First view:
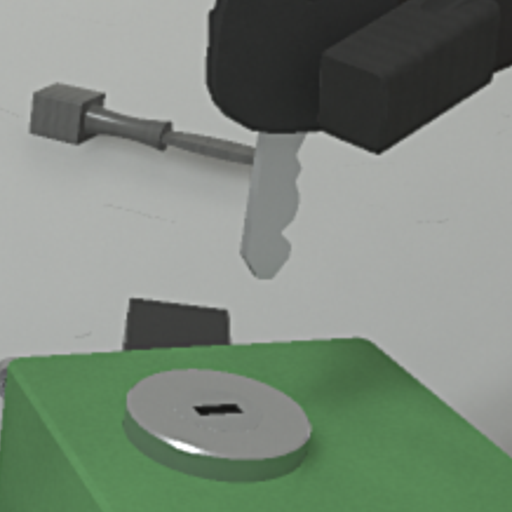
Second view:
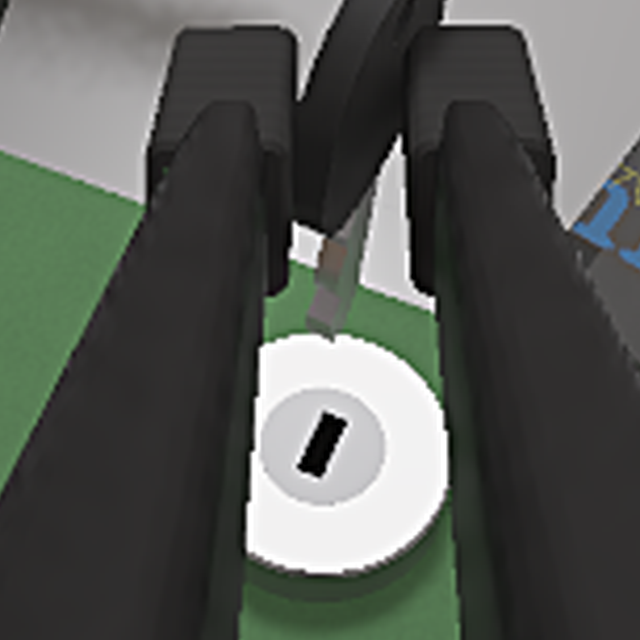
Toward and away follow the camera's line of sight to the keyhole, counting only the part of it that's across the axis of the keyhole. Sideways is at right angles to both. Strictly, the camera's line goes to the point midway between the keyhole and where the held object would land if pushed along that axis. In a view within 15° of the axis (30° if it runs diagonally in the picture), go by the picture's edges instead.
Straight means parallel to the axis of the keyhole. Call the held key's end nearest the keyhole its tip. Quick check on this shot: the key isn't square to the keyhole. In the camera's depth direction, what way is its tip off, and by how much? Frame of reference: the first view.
Toward the camera, 3.4°
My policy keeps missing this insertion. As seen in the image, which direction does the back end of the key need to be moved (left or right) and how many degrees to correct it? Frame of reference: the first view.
Right, 2.2 degrees
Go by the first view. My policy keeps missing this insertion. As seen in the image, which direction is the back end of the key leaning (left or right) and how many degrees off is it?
Left, 2.2 degrees
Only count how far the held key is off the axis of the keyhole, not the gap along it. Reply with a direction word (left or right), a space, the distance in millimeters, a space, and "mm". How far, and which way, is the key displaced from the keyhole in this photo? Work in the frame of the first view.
right 2.2 mm
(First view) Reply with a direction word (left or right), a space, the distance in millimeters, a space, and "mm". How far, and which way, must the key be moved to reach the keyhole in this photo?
left 2.2 mm
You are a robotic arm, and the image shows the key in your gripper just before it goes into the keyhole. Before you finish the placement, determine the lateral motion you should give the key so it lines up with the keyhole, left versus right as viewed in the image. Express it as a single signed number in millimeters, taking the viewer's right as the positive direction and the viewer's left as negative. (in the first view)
-2.2 mm
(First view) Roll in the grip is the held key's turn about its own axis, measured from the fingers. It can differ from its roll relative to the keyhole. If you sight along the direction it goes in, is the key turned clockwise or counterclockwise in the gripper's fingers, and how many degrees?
Clockwise, 25.6 degrees
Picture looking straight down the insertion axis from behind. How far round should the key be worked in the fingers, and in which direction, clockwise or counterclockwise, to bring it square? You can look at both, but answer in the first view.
25.6° counterclockwise
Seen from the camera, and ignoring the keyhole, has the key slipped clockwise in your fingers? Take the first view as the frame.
Yes
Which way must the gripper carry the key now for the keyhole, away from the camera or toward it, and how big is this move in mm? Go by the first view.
Toward the camera, 2.0 mm.
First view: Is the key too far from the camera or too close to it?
Too far from the camera, by 2.0 mm.
